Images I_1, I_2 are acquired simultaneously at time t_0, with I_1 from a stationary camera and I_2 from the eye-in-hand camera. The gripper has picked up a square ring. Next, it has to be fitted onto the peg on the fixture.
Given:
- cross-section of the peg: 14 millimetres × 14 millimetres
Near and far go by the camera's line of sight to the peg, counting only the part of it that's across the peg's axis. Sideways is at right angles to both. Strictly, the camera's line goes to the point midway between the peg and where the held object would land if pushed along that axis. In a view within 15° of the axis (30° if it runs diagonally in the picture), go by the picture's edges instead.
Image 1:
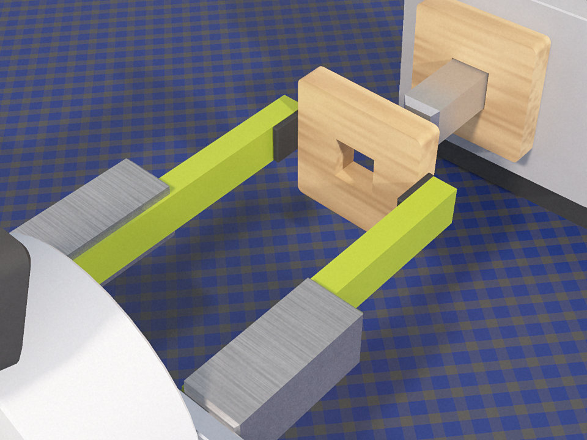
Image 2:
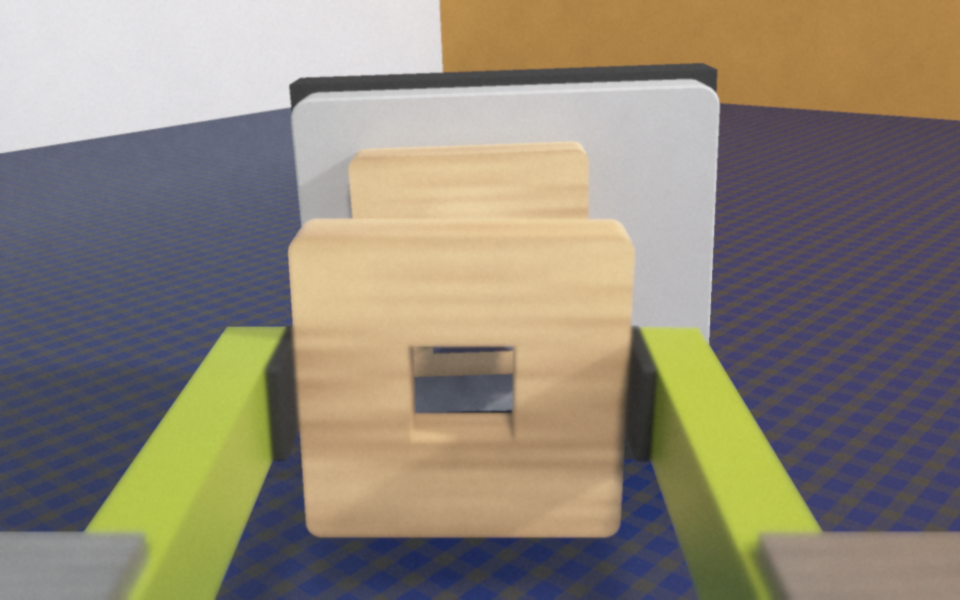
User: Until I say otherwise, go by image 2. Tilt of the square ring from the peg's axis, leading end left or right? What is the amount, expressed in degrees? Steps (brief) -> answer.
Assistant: Leading end at [463, 368]
10 mm back along its center line: [462, 397]
If it were straight, that would be at [462, 397]
The difference has a component of 0.0 px right
At about 7.17 px/mm, that's 0.0 / 7.17 = 0.0 mm
Its rear end leans asin(0.0 / 10) = 0° that way
Answer: 0°
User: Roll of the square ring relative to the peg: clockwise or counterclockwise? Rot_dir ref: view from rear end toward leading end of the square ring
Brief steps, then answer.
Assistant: Across its leading end, its midline runs from [309, 368] to [618, 368]
Matched to the peg, that would run from [309, 373] to [618, 363]
So it's rolled about 2° clockwise
Answer: clockwise
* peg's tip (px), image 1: [417, 123]
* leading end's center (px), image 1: [372, 153]
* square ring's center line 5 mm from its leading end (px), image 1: [362, 161]
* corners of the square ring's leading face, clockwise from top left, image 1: [318, 63], [441, 126], [425, 240], [315, 176]
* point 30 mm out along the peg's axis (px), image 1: [358, 168]
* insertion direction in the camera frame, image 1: [0.67, -0.52, 0.53]
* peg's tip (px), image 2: [471, 319]
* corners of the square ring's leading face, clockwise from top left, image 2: [299, 218], [625, 218], [611, 503], [317, 503]
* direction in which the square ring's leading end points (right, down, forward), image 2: [0.00, -0.32, 0.95]
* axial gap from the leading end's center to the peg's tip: 21.6 mm
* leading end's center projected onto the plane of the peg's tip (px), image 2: [465, 318]
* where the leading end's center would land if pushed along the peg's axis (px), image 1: [414, 121]
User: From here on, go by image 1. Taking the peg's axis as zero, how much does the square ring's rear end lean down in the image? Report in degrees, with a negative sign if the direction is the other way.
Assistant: 0
